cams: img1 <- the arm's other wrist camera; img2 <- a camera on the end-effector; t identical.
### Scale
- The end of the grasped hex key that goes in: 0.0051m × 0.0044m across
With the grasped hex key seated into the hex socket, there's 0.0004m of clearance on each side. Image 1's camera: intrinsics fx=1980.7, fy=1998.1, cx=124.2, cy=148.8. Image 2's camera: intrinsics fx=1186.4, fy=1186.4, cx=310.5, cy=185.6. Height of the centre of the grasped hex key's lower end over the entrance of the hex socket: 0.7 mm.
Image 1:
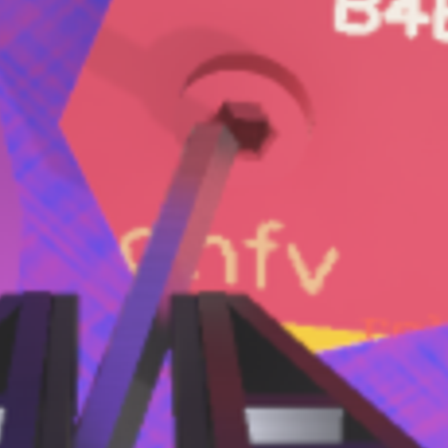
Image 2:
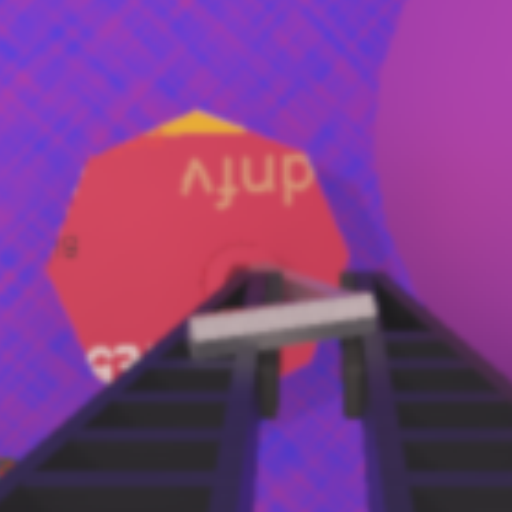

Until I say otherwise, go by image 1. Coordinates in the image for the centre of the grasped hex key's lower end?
[212, 141]

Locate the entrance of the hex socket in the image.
[239, 130]

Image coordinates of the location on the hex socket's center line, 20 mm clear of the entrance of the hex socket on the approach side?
[198, 257]

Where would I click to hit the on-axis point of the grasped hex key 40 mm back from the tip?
[104, 437]

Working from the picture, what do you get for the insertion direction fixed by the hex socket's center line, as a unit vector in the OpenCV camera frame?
[0.22, -0.53, 0.82]

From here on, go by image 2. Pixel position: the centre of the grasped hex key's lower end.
[259, 276]

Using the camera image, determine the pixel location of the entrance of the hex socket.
[244, 283]

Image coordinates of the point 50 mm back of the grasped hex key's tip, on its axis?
[344, 313]

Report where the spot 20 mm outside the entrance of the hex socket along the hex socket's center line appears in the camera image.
[267, 301]

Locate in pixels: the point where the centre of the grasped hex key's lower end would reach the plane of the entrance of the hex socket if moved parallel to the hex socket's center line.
[258, 276]

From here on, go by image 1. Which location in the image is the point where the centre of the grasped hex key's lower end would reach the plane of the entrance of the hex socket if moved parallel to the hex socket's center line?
[213, 137]

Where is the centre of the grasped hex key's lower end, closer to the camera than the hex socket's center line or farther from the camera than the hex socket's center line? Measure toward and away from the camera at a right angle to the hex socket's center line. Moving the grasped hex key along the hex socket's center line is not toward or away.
Farther

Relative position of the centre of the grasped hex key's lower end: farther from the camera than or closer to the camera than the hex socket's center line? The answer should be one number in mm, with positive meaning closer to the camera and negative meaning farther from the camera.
-1.7

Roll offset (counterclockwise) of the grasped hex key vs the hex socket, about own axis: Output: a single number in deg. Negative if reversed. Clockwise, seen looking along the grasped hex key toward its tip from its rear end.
4.2

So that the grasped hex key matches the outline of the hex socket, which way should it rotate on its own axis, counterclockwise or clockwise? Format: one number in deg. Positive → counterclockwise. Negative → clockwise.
-4.2

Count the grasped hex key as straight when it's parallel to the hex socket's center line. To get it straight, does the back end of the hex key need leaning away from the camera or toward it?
Toward the camera

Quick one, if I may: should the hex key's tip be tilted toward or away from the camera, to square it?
Away

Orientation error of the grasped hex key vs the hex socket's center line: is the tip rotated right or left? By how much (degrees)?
Right, 0.6 deg

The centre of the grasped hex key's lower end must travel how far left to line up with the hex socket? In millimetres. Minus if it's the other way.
-2.0

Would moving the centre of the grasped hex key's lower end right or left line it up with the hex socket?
Right
